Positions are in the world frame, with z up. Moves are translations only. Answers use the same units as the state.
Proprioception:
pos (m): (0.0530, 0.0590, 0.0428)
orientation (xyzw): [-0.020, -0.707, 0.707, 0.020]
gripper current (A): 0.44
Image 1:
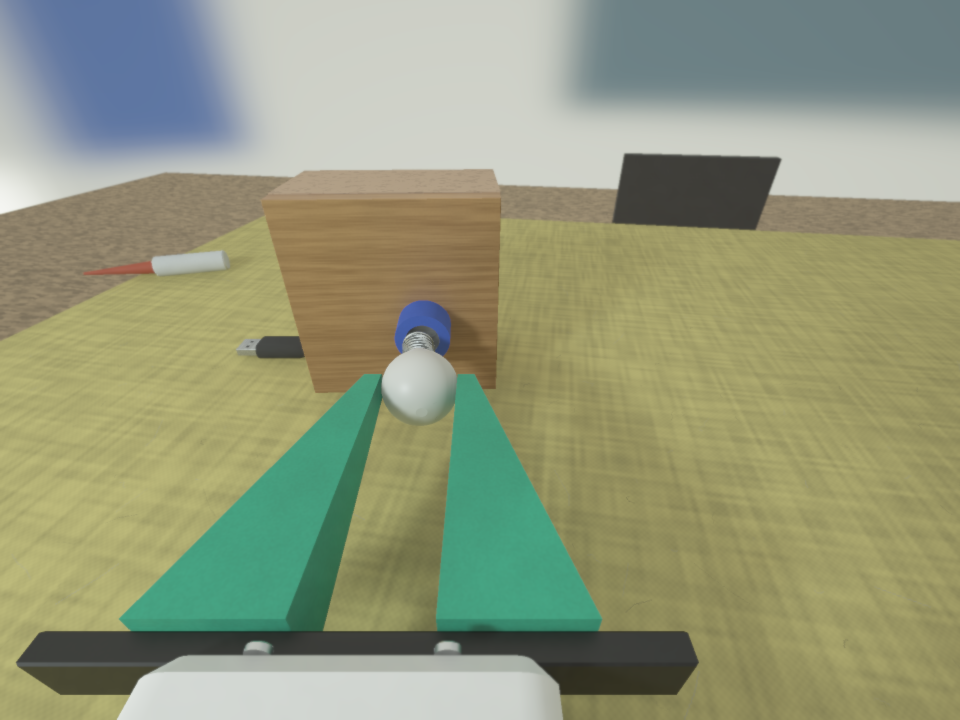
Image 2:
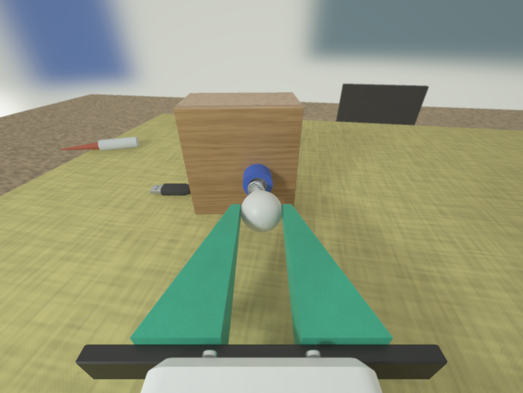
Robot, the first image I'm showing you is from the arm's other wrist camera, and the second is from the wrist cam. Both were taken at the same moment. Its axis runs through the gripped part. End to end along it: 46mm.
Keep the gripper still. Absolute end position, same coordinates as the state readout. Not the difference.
(0.0530, 0.0590, 0.0428)

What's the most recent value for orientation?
[-0.020, -0.707, 0.707, 0.020]
